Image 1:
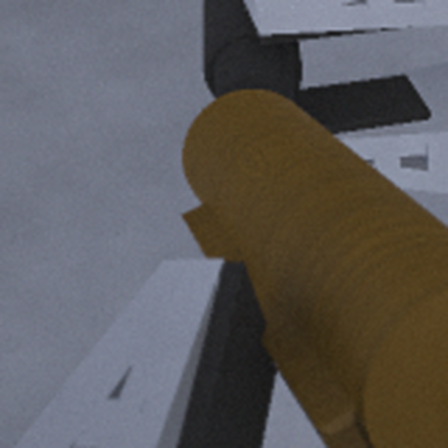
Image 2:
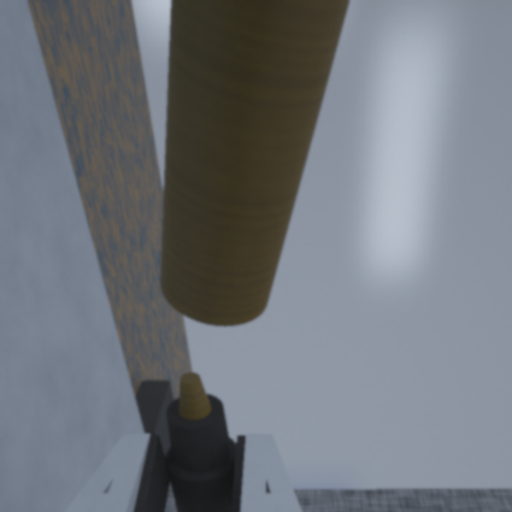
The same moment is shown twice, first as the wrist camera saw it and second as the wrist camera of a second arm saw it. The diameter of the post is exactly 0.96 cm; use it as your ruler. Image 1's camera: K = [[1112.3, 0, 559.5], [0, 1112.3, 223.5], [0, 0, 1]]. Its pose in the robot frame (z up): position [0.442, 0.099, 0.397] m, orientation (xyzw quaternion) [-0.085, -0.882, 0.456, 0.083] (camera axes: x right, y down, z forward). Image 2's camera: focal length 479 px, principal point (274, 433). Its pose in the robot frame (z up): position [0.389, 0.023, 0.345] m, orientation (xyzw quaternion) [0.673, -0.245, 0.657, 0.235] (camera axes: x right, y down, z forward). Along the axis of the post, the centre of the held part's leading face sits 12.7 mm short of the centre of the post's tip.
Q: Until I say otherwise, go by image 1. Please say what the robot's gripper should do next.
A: Swing the held part's rear end 13 degrees to the left and 15 degrees further from the camera, pivoting on its leading end. Shift the held part 1.0 mm to the right and 4.7 mm further from the camera. Then slide it straight on.
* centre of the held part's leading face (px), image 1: (250, 154)
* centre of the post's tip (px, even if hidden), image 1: (258, 132)
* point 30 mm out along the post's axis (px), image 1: (271, 294)
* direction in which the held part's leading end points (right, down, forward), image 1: [-0.48, -0.31, 0.82]
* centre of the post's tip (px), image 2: (190, 377)
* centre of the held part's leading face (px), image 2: (215, 290)
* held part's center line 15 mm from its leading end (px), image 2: (233, 170)
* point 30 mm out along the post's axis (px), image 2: (150, 129)
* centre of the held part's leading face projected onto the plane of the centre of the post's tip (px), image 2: (224, 374)
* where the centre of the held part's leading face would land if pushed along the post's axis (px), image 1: (246, 95)
